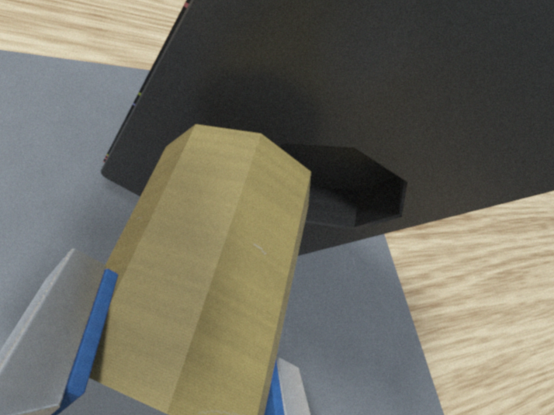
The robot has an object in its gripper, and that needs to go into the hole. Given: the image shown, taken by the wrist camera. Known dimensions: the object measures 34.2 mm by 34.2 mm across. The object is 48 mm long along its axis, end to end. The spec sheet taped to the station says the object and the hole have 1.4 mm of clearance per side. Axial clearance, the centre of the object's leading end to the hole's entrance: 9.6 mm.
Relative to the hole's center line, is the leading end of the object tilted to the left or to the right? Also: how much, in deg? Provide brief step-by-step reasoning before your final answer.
Leading end at (236, 176)
30 mm back along its center line: (193, 299)
If it were straight, that would be at (194, 299)
The difference has a component of 1.2 px to the left
At about 5.06 px/mm, that's 1.2 / 5.06 = 0.2 mm
Its rear end leans asin(0.2 / 30) = 0° that way
Final answer: 0°

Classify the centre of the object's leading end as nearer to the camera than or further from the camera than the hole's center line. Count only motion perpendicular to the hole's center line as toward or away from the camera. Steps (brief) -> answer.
Leading end at (236, 176), hole at (322, 191)
Gap along the axis ≈ 9.6 mm
Pushed straight in, it lands at (247, 145)
Its miss has a component of 25.3 px nearer to the camera
Scale that way ≈ 2.16 px/mm
Offset = 25.3 / 2.16 = 11.7 mm
Final answer: Nearer
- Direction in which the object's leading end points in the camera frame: [0.34, -0.77, 0.54]
